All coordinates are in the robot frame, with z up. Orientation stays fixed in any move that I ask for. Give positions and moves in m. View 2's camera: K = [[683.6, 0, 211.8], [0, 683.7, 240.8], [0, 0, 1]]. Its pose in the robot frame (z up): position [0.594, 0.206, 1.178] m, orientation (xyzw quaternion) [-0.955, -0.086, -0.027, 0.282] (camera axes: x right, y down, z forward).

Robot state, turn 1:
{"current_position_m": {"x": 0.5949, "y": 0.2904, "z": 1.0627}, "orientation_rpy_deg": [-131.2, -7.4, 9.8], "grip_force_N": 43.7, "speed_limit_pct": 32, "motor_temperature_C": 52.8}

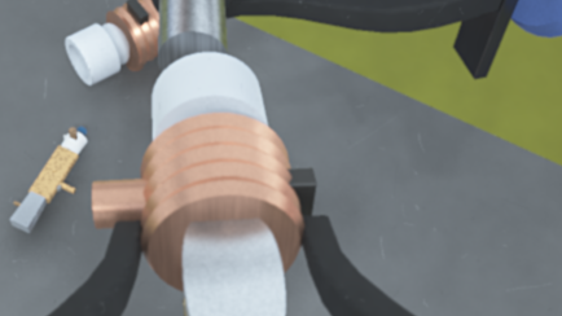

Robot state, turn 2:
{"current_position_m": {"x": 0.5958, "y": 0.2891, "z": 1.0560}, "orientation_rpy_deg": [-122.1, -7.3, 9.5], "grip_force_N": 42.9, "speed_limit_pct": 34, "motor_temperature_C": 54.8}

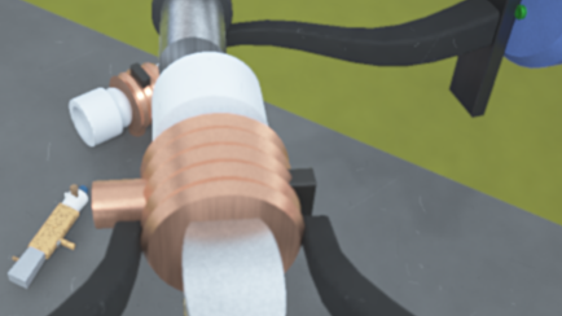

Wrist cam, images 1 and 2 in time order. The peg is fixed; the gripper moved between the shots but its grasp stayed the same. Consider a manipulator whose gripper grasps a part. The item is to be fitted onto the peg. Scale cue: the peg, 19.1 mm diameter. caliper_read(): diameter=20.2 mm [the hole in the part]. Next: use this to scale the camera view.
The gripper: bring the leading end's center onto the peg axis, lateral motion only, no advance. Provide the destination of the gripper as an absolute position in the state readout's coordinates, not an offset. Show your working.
Now at {"x": 0.5958, "y": 0.2891, "z": 1.0560}
Move by {"x": -0.0031, "y": -0.0008, "z": -0.0017}
x: 0.5958 - 0.0031 = 0.5927
y: 0.2891 - 0.0008 = 0.2883
z: 1.0560 - 0.0017 = 1.0543
Answer: {"x": 0.5927, "y": 0.2883, "z": 1.0543}
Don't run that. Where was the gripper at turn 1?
{"x": 0.5949, "y": 0.2904, "z": 1.0627}
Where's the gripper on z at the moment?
1.0560
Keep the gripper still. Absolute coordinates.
{"x": 0.5958, "y": 0.2891, "z": 1.0560}
